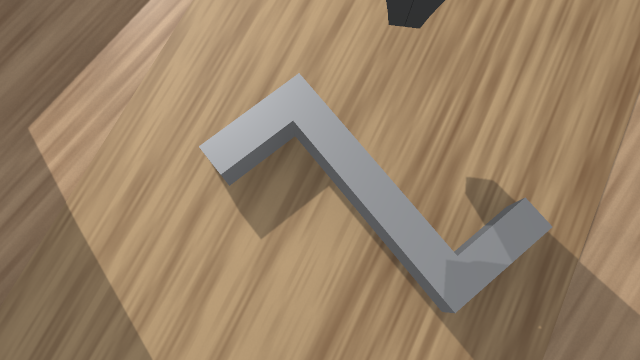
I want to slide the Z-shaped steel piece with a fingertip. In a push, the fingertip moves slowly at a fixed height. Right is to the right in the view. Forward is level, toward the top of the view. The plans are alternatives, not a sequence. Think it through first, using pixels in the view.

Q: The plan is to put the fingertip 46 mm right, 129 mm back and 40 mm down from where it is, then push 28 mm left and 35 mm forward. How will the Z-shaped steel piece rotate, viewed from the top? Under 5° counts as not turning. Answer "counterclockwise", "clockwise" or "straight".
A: Center of mass: (369, 191)
Path: (512, 357) to (439, 270)
Looking along the push, its line passes 1 mm right of the center of mass.
That leaves almost no lever to turn it.
Answer: straight

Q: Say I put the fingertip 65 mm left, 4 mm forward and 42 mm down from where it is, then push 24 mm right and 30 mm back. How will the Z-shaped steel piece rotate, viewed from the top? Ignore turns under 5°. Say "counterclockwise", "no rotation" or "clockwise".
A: Center of mass: (369, 191)
Path: (253, 60) to (303, 119)
Looking along the push, its line passes 1 mm right of the center of mass.
That leaves almost no lever to turn it.
Answer: no rotation
